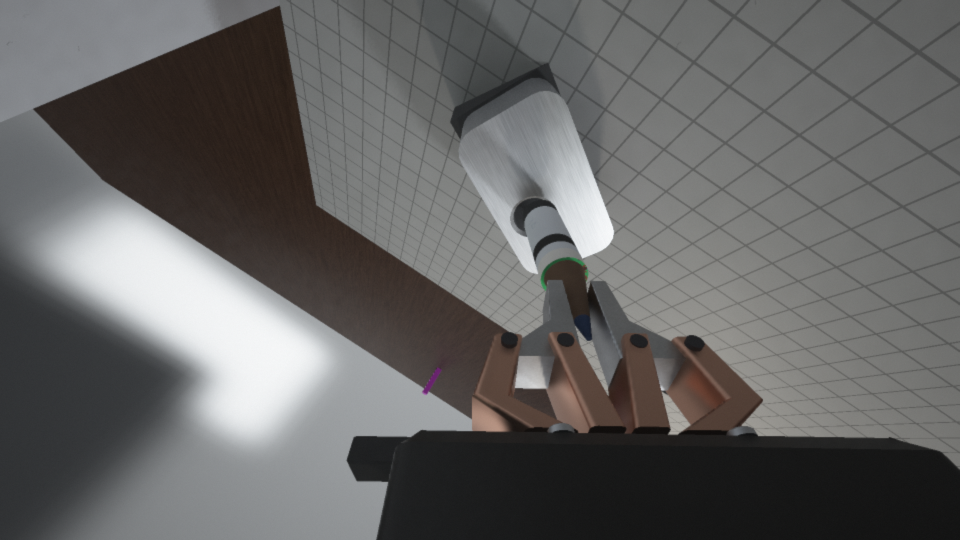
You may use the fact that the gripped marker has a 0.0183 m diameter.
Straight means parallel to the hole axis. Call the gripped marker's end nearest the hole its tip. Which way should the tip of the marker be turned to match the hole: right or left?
Right
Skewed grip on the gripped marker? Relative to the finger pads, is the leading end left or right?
left
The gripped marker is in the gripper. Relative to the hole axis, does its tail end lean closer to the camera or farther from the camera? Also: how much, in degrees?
3° closer
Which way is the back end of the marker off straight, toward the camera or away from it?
Toward the camera, by 3°.
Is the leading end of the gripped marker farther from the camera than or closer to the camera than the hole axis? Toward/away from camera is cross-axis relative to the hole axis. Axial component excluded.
closer
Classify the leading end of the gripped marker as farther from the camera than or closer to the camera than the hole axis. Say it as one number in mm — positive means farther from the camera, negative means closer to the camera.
-5.0
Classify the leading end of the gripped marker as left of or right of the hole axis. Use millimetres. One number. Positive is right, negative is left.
3.4
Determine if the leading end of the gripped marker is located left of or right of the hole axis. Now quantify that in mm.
3.4 mm right
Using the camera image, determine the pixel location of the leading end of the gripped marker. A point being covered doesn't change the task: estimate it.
(539,215)
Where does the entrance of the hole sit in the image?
(533,217)
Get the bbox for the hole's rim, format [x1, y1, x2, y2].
[513, 199, 553, 234]
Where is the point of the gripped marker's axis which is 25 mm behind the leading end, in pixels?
(548,238)
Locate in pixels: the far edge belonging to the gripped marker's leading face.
(542,229)
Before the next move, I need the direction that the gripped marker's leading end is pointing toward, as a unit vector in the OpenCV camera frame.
[-0.03, -0.56, 0.83]
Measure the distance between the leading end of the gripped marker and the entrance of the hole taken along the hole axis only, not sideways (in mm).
8.5
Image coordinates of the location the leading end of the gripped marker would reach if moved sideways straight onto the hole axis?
(535,225)
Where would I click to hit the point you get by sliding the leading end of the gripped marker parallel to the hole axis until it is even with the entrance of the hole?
(537,208)
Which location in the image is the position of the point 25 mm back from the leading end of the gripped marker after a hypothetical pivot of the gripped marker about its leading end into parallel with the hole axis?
(546,241)
